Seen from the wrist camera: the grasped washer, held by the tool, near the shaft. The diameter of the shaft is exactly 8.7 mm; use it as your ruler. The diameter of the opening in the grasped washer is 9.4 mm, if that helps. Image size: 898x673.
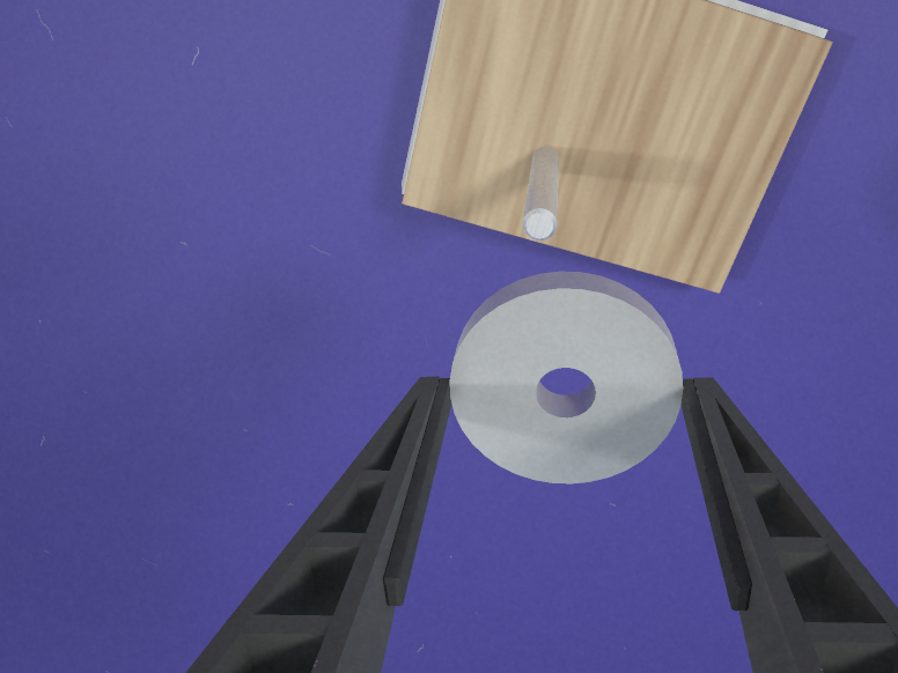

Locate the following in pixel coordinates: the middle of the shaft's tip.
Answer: (539, 225)
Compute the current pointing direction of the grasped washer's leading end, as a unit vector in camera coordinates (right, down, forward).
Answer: [0.03, -0.45, 0.89]
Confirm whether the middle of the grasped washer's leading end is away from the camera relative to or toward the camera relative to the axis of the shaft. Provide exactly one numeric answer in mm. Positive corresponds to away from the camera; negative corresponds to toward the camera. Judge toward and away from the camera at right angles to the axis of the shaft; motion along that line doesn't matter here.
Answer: 0
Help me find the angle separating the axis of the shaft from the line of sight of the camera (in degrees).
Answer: 21 degrees
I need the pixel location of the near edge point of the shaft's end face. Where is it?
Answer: (540, 213)
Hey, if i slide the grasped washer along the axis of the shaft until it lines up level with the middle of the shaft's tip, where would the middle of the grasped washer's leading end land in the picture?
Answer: (565, 225)
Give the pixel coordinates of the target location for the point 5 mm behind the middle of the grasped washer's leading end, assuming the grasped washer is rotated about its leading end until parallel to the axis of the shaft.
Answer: (565, 388)
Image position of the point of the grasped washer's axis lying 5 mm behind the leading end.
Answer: (565, 388)
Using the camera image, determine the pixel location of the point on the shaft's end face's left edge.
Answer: (526, 225)
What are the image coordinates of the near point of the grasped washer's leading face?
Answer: (571, 270)
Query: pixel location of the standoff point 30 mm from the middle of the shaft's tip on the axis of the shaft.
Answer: (535, 275)
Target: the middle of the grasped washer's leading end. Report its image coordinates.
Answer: (565, 371)
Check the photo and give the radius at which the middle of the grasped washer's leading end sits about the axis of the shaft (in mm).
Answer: 6 mm
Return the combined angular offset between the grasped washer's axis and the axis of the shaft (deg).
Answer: 0 degrees
